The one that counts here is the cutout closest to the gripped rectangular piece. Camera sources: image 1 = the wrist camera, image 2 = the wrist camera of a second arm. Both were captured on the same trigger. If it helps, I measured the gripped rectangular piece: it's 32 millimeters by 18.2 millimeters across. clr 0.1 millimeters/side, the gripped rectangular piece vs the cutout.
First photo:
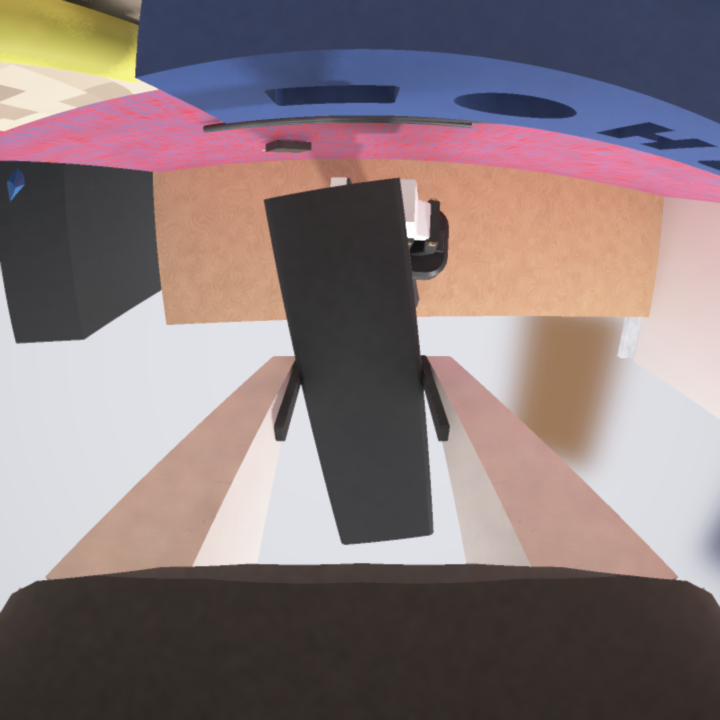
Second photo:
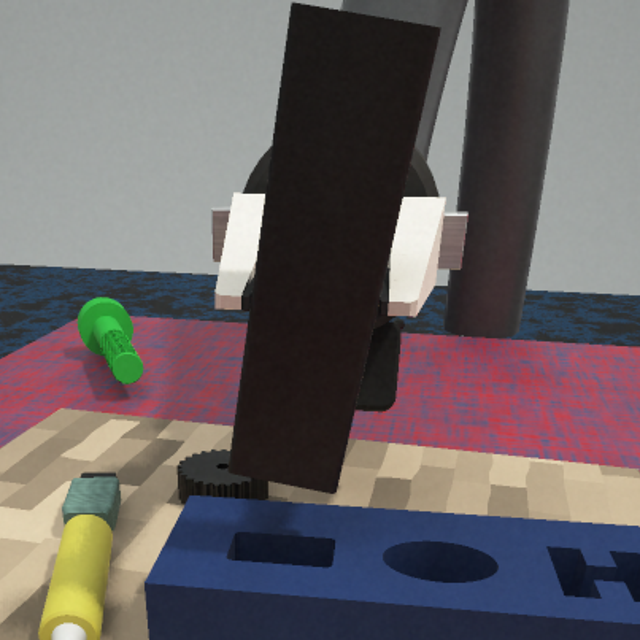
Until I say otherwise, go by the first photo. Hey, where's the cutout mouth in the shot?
[333, 95]

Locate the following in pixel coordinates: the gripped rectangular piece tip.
[332, 187]

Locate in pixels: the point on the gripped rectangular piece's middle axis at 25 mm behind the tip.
[348, 283]

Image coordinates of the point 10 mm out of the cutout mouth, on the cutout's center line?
[333, 131]

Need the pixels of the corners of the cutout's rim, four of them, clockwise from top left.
[262, 90], [400, 85], [394, 103], [277, 106]

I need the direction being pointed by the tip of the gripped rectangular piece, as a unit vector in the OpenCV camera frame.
[-0.14, -0.92, -0.37]

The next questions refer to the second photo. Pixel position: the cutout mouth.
[281, 548]

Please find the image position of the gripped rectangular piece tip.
[285, 470]

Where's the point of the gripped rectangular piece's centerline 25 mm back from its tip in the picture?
[299, 389]

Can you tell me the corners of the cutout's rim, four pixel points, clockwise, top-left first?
[235, 531], [336, 538], [332, 568], [225, 559]

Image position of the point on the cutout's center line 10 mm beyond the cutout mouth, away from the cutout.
[282, 520]

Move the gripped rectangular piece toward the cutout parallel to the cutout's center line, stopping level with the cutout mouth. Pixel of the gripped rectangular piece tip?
[283, 544]

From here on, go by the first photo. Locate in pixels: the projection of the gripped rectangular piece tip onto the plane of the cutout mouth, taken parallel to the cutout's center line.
[332, 92]

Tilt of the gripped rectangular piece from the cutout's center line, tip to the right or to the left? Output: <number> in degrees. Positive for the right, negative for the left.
-8

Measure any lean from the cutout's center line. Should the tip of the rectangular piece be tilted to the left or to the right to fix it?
The tip should be tilted to the right.

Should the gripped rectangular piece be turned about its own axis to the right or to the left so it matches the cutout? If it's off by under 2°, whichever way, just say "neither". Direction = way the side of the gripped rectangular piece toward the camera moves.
neither

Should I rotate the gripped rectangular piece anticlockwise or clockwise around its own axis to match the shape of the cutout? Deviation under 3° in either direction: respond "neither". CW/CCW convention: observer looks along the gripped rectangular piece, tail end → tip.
neither

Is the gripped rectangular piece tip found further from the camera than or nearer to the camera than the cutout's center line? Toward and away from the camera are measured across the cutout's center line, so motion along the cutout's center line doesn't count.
Nearer

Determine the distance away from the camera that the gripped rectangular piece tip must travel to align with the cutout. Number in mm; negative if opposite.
3

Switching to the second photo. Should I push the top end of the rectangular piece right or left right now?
Left

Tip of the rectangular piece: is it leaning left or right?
Left.
